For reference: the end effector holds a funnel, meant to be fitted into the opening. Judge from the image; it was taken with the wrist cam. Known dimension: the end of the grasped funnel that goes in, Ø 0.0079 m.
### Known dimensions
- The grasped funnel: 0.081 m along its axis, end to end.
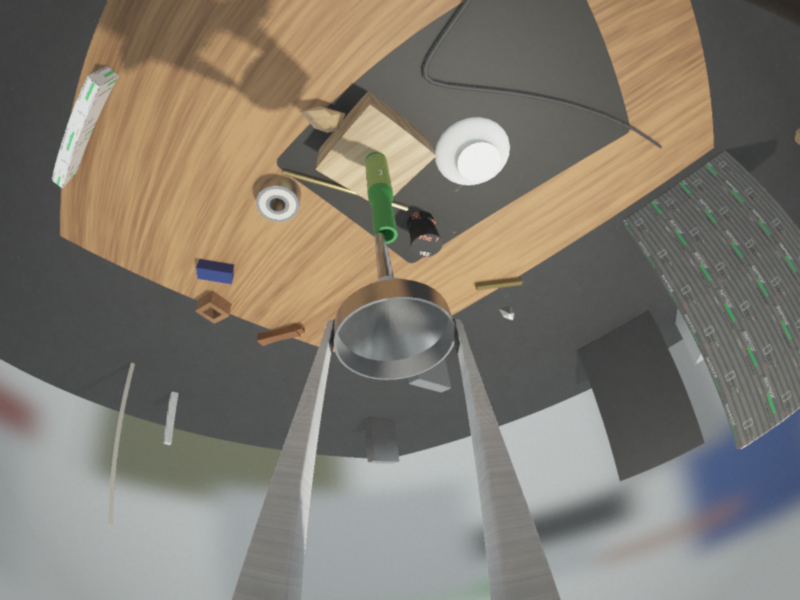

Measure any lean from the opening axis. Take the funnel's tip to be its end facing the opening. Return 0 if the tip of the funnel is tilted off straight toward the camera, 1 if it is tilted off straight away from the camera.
1
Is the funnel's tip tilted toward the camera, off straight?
No.
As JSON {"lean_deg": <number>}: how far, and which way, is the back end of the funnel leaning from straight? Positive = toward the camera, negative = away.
{"lean_deg": 12}
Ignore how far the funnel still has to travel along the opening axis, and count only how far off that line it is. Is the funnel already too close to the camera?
Yes
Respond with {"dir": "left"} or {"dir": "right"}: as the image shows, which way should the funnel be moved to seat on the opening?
{"dir": "right"}
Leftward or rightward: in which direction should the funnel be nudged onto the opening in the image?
Rightward
